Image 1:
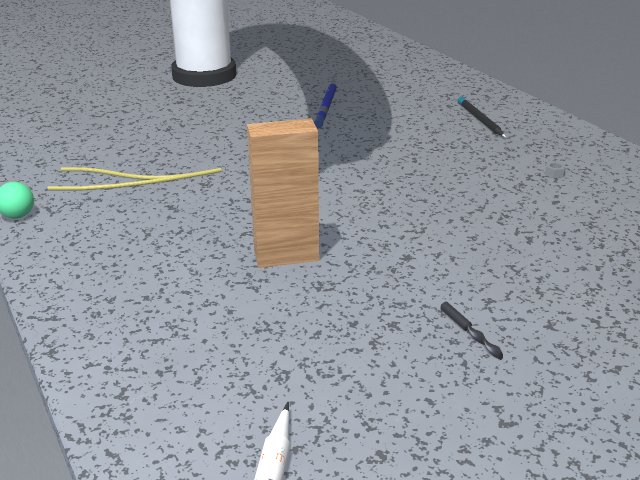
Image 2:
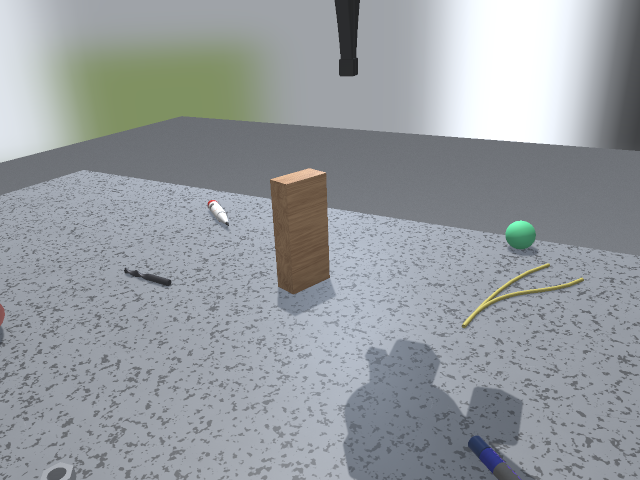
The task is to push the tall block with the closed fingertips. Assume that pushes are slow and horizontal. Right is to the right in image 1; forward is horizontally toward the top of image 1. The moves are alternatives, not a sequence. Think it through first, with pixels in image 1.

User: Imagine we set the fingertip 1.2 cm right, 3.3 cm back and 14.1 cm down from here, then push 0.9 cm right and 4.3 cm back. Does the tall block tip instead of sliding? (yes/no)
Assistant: Center of mass: [284, 195]
Path: [277, 146] to [285, 167]
The push is 9.3 cm up, and the edge of the base is 1.4 cm past the center of mass.
Tipping takes table friction over about 0.2, and most tables have more.
Answer: yes

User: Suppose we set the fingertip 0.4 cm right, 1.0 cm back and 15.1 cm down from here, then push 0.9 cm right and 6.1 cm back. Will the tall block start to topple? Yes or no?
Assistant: Center of mass: [284, 195]
Path: [269, 145] to [276, 175]
The push is 8.3 cm up, and the edge of the base is 1.4 cm past the center of mass.
Tipping takes table friction over about 0.2, and most tables have more.
Answer: Yes
